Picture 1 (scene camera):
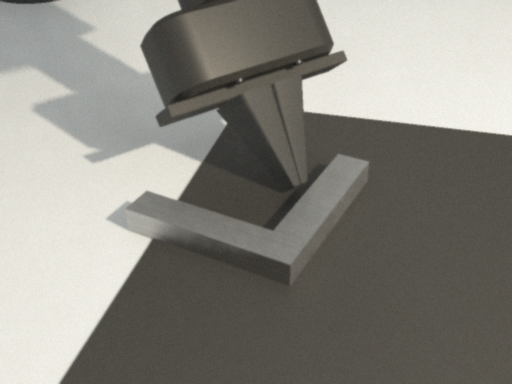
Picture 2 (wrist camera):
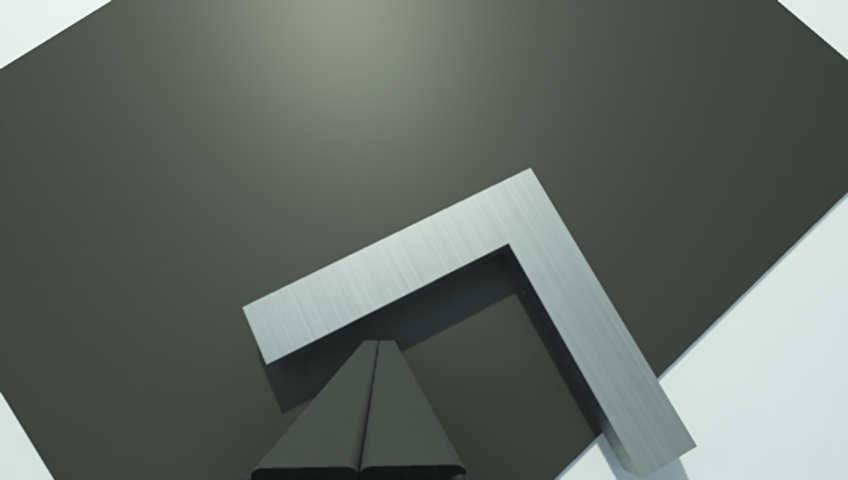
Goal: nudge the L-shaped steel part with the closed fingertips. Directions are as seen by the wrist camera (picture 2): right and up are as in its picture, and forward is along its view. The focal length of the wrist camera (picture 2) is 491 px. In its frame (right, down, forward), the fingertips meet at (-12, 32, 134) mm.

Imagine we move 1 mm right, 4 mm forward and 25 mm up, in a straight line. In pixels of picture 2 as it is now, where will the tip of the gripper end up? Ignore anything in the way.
(384, 261)

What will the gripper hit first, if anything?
The L-shaped steel part

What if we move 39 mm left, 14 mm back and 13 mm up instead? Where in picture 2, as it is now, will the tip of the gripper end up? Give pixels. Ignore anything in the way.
(216, 314)

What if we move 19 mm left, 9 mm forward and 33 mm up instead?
(318, 234)
